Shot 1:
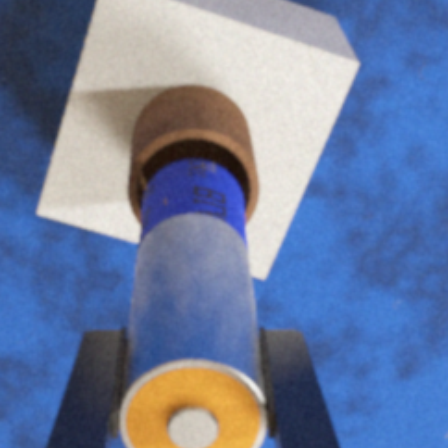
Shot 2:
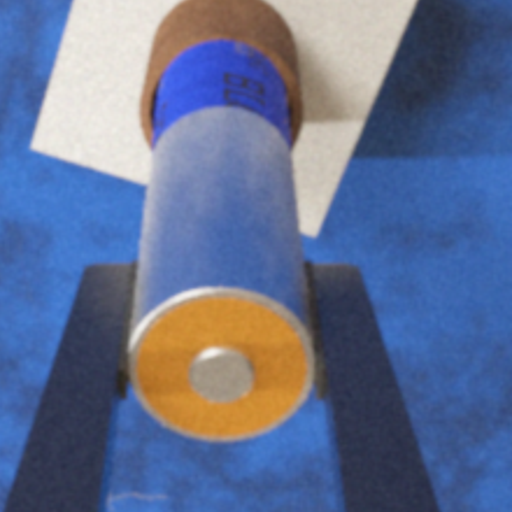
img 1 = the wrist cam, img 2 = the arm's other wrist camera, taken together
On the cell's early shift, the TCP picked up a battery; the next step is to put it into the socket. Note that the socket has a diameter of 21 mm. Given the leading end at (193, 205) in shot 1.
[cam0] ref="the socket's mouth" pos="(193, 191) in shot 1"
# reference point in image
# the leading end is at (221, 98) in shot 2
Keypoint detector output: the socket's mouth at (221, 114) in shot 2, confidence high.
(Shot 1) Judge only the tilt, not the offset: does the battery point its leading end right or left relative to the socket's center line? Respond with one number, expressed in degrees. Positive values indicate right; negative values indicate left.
1

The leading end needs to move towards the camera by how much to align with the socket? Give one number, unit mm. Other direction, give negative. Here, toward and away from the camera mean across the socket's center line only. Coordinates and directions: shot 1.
2.6

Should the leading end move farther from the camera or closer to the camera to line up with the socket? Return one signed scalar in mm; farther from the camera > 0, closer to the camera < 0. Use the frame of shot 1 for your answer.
-2.6

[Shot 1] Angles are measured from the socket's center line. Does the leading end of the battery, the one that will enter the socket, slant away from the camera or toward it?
away
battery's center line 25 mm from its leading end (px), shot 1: (193, 270)
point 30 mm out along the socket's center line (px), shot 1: (197, 275)
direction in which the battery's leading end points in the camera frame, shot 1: [0.00, -0.48, 0.88]
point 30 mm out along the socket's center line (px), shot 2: (216, 206)
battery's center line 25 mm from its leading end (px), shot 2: (221, 178)
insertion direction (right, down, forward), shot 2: [0.02, -0.44, 0.90]
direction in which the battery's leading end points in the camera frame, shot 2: [0.00, -0.48, 0.88]
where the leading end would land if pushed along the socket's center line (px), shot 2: (221, 97)
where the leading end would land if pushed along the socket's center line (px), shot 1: (193, 204)
